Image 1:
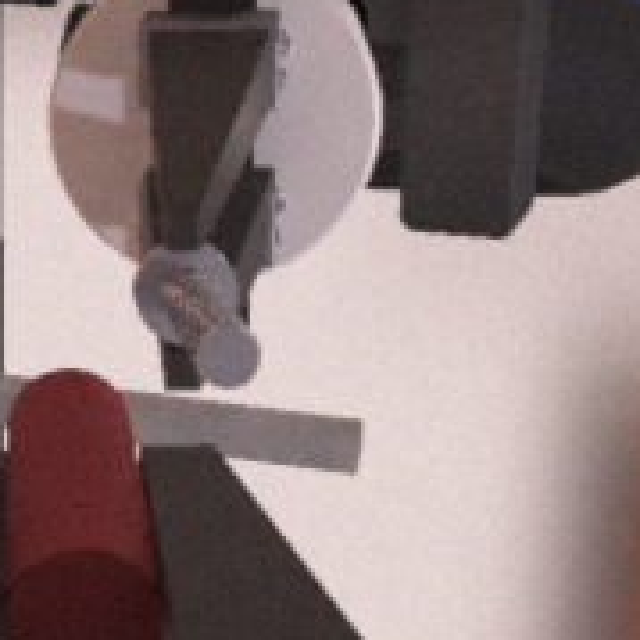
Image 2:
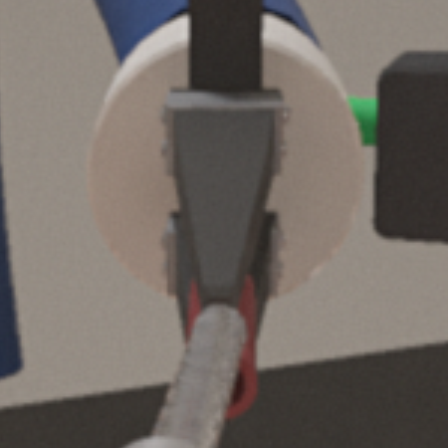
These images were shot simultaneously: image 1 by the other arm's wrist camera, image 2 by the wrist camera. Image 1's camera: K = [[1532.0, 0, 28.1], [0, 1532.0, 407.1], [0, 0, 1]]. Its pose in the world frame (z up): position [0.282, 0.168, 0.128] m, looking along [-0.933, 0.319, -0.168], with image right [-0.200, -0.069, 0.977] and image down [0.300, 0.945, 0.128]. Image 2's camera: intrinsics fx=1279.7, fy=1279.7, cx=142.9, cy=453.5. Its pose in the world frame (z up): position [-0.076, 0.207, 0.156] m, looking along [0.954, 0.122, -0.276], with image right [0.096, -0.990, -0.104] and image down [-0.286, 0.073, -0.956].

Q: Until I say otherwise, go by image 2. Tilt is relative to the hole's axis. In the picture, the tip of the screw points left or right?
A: right

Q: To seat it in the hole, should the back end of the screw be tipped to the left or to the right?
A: right

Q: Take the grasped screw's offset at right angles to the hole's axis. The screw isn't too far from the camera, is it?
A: No, it isn't.

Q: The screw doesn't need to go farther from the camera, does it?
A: Yes, it does.
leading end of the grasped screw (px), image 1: (228, 357)
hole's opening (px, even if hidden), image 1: (69, 427)
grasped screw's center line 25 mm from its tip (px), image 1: (204, 321)
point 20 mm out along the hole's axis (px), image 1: (64, 368)
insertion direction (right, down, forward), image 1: [0.00, 0.33, -0.94]
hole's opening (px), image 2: (219, 385)
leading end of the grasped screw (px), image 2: (220, 329)
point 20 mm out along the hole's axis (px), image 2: (218, 440)
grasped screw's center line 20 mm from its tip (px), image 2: (202, 386)
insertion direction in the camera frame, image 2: [0.06, -0.47, 0.88]
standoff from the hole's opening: 21.3 mm
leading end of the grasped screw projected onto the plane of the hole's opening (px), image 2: (222, 278)
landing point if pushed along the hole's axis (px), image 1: (254, 419)
